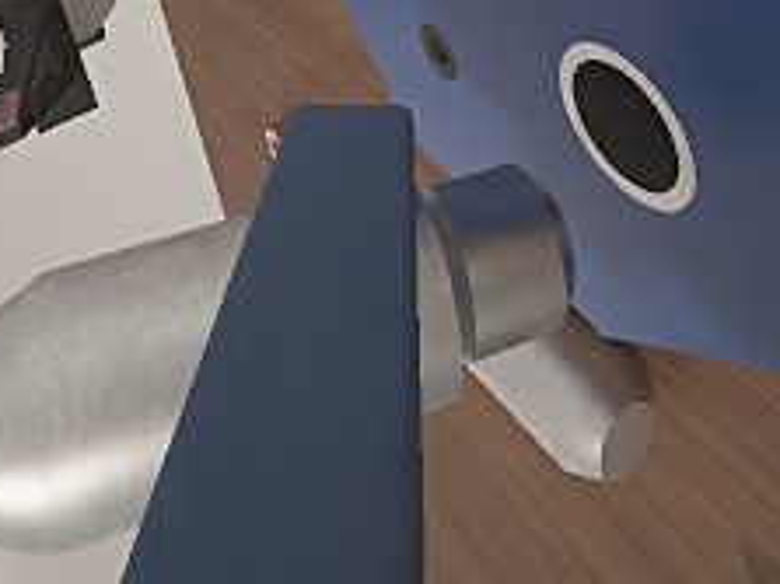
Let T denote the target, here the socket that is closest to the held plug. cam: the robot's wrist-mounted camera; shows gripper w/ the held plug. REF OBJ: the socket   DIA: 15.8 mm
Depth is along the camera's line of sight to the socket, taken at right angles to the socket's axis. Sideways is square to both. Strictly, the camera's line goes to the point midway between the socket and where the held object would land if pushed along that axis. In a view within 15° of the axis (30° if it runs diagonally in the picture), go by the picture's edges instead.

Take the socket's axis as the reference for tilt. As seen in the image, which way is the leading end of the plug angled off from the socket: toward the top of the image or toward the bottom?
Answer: bottom
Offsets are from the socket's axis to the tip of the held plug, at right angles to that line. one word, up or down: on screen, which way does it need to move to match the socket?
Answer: up
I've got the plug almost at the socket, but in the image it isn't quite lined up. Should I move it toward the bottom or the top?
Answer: top
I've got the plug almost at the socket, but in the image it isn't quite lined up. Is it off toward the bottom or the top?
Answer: bottom
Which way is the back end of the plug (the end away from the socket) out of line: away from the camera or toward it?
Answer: Away from the camera
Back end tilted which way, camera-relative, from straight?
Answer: Away from the camera.
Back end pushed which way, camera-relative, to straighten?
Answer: Toward the camera.
